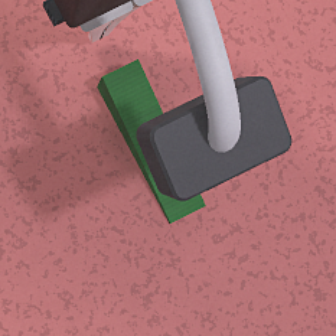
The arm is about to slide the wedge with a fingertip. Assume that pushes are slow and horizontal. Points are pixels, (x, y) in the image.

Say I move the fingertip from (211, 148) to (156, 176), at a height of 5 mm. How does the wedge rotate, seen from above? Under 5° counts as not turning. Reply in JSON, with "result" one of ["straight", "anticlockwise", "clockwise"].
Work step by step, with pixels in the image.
In the image, it goes mostly left.
The center of mass is at (143, 126).
The push's line passes below the center of mass.
Pushing left, below the center of mass, turns it clockwise.
Answer: {"result": "clockwise"}
